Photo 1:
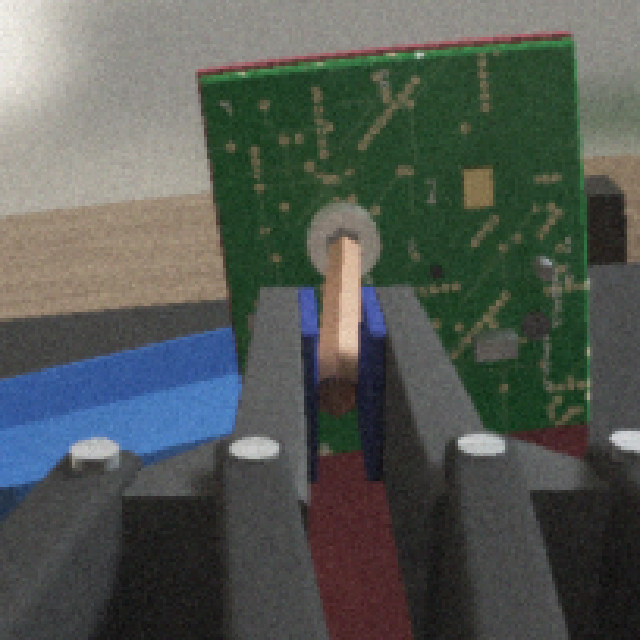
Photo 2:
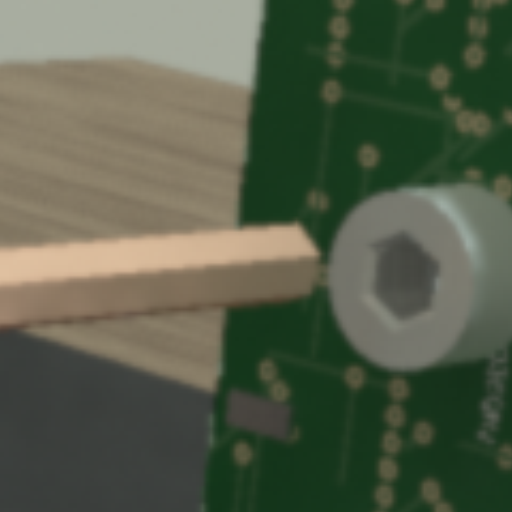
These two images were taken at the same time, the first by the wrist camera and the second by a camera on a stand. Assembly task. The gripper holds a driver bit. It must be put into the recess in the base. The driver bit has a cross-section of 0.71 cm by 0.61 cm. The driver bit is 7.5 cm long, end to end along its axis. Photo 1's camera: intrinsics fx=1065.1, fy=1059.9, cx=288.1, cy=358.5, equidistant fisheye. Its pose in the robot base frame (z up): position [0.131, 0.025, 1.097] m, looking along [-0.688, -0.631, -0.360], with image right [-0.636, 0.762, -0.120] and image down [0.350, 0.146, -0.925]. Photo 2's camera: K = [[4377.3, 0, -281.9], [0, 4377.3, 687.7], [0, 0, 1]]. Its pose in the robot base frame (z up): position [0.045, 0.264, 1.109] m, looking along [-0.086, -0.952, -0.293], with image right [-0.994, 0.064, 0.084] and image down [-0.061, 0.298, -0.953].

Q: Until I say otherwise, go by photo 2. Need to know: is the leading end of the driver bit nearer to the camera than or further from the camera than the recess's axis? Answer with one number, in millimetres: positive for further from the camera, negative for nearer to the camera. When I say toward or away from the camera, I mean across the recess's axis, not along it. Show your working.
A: Photo 2: tip at (293, 263), recess at (399, 281)
Photo 1: tip at (344, 252), recess at (344, 246)
Let g be the gap along the axis, d the offset away from photo 2's camera, and s the offset downward in photo 2
s ≈ -2.8 mm
In photo 2 it looks 8.9 mm out along the axis: 0.61 g + 0.79 d = 8.9
In photo 1 it looks -0.3 mm across the axis (right is positive): -0.98 d + 0.2 s = -0.3
Solving: g = 14.9 mm, d = -0.3 mm
Answer: -0.3
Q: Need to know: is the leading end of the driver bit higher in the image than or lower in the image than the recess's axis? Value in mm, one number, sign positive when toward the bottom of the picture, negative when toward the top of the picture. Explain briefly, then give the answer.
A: Tip at (293, 263), recess at (399, 281)
Gap along the axis ≈ 15.0 mm
Pushed straight in, it lands at (398, 249)
Its miss has a component of 31.2 px toward the top of the picture
Scale that way ≈ 11.15 px/mm
Offset = 31.2 / 11.15 = 2.8 mm
Answer: -2.8
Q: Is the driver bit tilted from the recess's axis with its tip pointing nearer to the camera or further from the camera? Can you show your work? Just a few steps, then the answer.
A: Tip at (293, 263)
30 mm back along its center line: (47, 286)
If it were straight, that would be at (66, 292)
The difference has a component of 18.5 px further from the camera
At about 9.01 px/mm, that's 18.5 / 9.01 = 2.1 mm
Its back end leans asin(2.1 / 30) = 4° that way, so its tip points nearer to the camera
Answer: nearer
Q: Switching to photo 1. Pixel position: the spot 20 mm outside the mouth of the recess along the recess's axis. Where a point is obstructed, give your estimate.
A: (350, 271)
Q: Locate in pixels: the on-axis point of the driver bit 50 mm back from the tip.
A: (339, 335)
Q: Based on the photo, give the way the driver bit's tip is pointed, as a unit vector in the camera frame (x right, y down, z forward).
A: [0.06, -0.37, 0.93]
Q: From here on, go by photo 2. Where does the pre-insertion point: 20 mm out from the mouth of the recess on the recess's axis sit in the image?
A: (259, 300)
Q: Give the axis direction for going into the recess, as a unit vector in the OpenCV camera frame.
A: [0.72, -0.15, 0.68]
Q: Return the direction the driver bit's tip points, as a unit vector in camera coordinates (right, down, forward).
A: [0.76, -0.13, 0.63]
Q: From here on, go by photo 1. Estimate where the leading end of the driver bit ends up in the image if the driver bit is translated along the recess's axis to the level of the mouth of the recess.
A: (340, 234)
